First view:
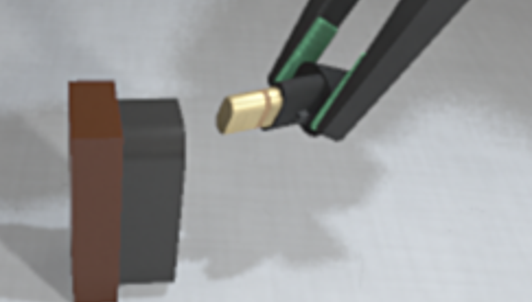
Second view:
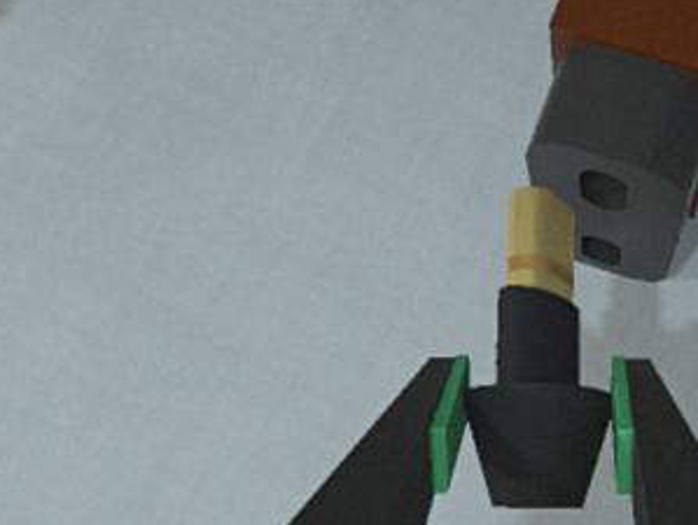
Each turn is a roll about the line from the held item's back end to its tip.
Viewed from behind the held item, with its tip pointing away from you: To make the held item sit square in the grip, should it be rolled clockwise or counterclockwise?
clockwise
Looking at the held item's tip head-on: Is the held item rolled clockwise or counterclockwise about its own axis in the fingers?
clockwise
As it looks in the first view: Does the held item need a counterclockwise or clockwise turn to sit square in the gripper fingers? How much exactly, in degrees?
counterclockwise, 22°
